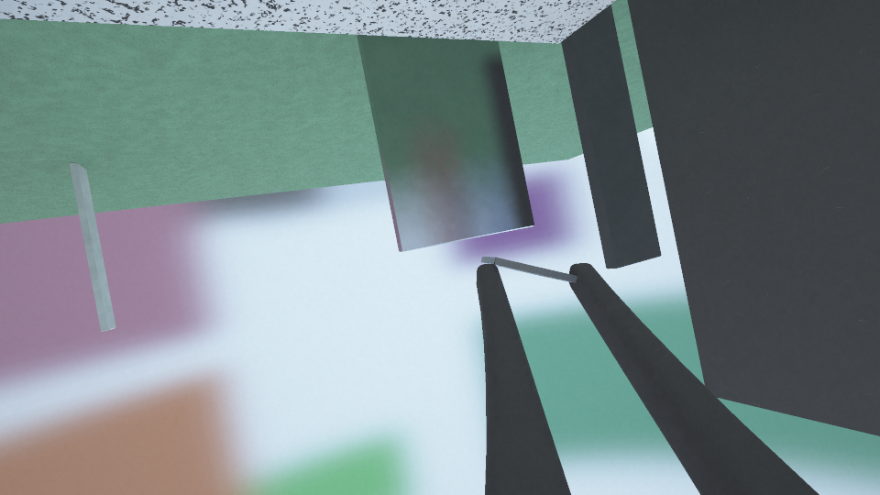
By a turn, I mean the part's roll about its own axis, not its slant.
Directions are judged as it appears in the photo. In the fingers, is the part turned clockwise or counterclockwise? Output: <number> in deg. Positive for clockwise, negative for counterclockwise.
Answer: 13

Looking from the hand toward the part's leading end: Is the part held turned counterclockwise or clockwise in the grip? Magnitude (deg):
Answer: 13° clockwise

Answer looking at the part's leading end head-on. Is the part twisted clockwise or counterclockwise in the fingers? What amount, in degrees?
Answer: 13° counterclockwise
